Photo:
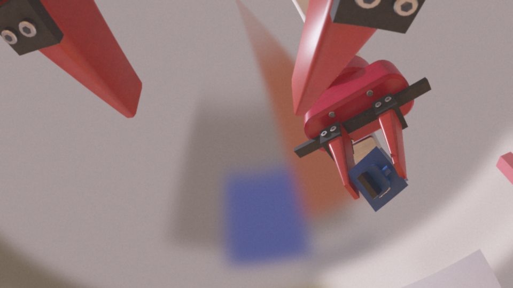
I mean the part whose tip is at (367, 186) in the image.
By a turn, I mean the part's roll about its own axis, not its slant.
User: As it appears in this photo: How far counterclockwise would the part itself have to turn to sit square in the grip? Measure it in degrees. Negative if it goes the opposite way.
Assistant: -17

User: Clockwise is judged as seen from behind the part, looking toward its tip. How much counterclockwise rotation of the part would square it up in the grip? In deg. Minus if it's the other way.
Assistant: 17

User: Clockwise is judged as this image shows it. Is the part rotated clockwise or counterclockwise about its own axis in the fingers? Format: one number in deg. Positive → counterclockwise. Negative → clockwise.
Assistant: 17
